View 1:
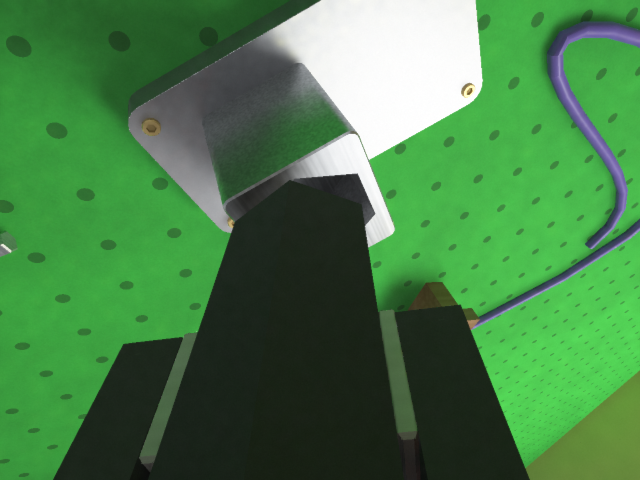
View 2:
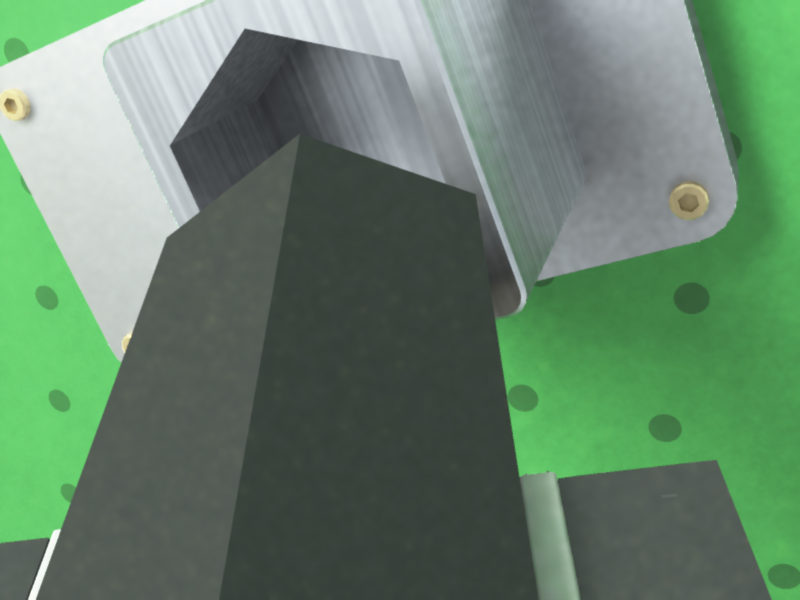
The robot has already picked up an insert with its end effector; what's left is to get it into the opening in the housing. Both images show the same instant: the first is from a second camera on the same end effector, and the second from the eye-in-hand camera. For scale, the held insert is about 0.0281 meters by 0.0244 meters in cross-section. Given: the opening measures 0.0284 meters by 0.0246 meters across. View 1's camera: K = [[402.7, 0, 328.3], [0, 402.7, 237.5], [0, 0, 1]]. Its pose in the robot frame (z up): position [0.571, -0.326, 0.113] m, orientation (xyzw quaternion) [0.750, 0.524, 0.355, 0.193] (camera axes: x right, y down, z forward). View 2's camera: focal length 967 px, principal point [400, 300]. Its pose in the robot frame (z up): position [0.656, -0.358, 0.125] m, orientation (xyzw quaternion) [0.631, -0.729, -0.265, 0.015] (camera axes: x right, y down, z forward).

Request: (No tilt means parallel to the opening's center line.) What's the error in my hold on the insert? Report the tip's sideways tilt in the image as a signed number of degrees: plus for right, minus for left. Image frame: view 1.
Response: 15°
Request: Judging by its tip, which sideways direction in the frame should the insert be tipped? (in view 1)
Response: Left
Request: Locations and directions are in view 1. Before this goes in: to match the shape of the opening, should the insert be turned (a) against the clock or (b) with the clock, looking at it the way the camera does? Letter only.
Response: a
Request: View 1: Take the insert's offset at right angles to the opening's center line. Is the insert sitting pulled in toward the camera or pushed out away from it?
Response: Pulled in toward the camera, 6.8 mm.
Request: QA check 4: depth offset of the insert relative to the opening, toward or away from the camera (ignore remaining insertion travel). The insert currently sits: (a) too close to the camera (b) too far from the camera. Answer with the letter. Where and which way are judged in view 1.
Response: a
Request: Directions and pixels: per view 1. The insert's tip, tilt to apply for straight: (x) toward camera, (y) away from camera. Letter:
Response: x
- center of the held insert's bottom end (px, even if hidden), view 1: [304, 239]
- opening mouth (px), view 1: [320, 220]
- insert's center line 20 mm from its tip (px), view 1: [299, 311]
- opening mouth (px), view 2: [308, 179]
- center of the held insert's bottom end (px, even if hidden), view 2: [337, 282]
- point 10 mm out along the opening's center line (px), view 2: [260, 216]
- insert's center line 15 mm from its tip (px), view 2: [327, 401]
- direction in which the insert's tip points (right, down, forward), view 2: [-0.01, -0.57, 0.82]
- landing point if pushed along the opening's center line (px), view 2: [376, 240]
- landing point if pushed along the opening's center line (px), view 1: [291, 209]
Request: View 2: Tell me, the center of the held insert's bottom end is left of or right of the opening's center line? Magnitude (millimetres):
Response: 6.5 mm right
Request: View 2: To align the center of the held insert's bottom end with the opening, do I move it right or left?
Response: left
